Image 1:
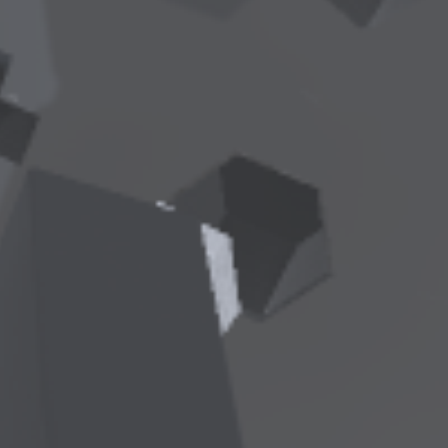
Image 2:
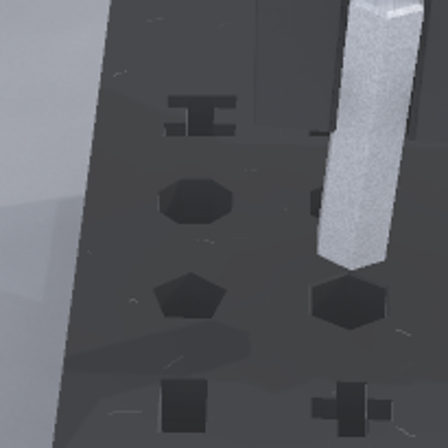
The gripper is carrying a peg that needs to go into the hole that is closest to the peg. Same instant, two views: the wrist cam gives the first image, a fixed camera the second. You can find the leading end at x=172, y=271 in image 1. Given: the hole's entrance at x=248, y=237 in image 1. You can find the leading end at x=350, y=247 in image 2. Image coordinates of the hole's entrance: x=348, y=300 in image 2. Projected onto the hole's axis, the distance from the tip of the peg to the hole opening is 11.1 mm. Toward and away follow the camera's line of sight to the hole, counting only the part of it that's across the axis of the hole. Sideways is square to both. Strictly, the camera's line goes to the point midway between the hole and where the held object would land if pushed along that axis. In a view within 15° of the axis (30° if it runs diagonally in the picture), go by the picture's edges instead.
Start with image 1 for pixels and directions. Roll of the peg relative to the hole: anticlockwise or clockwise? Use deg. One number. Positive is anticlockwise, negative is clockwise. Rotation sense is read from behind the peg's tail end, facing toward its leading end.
-1
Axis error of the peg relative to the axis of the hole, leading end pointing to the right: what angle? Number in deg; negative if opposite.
3
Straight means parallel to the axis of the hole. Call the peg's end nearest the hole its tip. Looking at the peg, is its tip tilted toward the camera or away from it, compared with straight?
toward
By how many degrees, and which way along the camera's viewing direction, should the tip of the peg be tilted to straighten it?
5° away from the camera
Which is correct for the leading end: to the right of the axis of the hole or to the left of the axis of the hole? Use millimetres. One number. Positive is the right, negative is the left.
-3.0
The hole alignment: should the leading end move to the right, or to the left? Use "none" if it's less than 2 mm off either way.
right
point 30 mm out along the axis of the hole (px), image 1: x=150, y=405
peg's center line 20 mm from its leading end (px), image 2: x=368, y=125
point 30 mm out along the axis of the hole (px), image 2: x=355, y=111
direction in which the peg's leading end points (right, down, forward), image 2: [-0.04, 0.79, 0.61]
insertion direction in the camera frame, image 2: [0.04, 0.83, 0.55]
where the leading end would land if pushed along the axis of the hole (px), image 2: x=348, y=315
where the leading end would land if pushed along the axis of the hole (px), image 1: x=207, y=217
